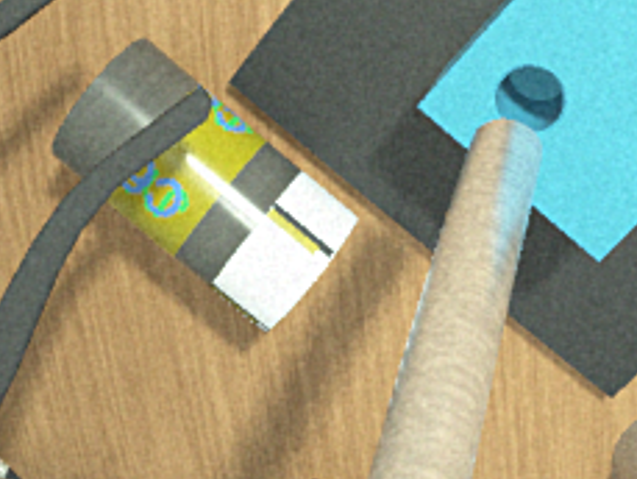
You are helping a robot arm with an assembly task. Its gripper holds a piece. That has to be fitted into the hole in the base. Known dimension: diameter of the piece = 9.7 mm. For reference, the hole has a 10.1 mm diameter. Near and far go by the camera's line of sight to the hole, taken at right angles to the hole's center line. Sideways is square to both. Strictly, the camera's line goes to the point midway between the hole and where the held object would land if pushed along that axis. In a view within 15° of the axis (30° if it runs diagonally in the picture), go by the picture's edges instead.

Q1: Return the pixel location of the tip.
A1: x=506, y=150
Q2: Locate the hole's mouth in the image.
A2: x=529, y=101
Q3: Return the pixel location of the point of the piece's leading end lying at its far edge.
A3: x=496, y=177
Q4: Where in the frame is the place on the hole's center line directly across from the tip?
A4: x=516, y=137
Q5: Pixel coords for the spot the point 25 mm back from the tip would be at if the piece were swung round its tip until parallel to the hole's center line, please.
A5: x=481, y=219
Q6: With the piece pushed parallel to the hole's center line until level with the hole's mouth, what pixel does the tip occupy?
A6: x=520, y=112
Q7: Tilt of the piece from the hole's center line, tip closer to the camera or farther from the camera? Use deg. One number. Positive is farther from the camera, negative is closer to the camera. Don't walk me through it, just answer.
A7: -16.6
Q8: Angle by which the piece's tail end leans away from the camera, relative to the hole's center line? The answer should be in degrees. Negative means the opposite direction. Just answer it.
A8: 16.6
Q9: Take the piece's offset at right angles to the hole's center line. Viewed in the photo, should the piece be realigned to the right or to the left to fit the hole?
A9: Right
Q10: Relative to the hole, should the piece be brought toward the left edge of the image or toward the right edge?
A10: It should be brought toward the right edge.
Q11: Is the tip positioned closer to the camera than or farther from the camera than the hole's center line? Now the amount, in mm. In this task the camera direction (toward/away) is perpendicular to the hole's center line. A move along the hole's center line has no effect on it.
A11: 2 mm farther
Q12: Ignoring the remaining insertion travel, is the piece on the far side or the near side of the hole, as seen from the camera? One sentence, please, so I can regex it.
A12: It is on the far side.
